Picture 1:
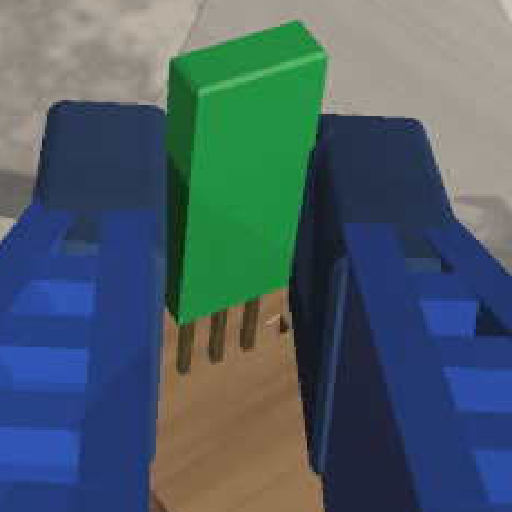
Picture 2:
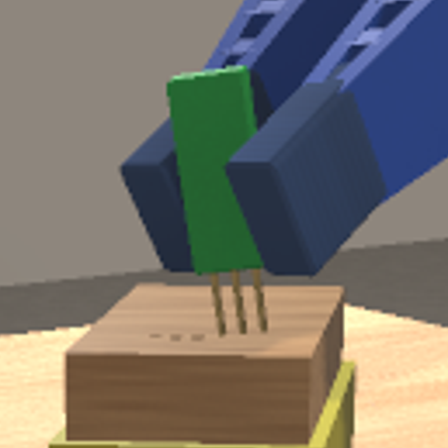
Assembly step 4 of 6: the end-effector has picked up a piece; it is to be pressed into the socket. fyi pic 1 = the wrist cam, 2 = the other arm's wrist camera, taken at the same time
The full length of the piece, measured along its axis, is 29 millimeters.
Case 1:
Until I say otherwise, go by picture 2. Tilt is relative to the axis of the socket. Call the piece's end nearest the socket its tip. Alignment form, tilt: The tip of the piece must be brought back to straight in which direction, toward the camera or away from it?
The tip must be brought back 4° toward the camera.

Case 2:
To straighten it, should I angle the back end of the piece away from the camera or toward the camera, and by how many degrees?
Away from the camera, 4 degrees

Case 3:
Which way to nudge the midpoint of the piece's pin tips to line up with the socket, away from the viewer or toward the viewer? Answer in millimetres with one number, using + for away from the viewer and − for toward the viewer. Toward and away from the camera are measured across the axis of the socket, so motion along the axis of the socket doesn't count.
+1.2

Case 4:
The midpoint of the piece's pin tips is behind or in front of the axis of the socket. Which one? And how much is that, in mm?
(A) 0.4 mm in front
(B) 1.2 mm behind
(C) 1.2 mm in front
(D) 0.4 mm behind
C

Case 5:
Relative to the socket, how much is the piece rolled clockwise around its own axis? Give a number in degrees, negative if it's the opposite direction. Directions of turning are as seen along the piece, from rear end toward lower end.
+7

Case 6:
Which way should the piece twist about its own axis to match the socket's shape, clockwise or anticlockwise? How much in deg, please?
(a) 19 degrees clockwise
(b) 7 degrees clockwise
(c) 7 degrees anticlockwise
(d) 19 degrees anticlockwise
c

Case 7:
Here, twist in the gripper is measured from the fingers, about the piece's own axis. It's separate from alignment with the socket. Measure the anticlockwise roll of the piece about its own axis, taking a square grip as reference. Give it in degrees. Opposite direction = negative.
+28
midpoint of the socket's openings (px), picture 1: [307, 308]
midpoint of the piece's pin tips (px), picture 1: [214, 358]
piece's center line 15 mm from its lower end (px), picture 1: [231, 216]
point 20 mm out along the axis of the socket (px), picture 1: [323, 147]
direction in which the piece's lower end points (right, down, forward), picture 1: [-0.04, 0.69, 0.72]
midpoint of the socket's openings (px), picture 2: [176, 337]
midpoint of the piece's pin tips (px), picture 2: [243, 333]
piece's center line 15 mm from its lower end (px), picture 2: [225, 203]
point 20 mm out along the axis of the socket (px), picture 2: [176, 159]
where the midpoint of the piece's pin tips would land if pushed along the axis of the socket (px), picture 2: [243, 338]
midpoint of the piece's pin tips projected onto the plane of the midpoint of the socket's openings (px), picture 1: [214, 362]
